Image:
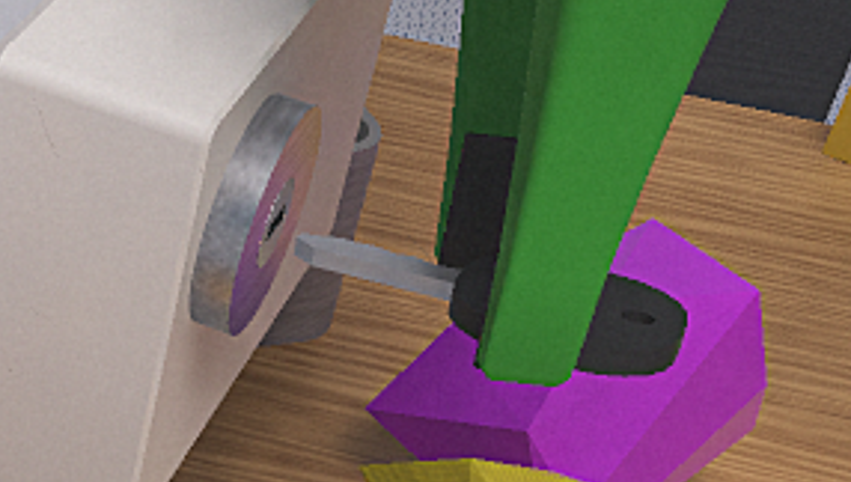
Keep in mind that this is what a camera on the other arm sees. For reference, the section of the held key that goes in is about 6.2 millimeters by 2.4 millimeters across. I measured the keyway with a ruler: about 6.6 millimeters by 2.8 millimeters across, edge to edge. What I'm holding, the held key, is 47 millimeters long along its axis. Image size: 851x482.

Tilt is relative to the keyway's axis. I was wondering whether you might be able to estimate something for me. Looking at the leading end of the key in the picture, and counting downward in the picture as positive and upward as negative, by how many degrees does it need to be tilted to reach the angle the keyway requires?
-5°

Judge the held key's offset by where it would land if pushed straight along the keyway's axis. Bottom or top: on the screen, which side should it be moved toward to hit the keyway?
top
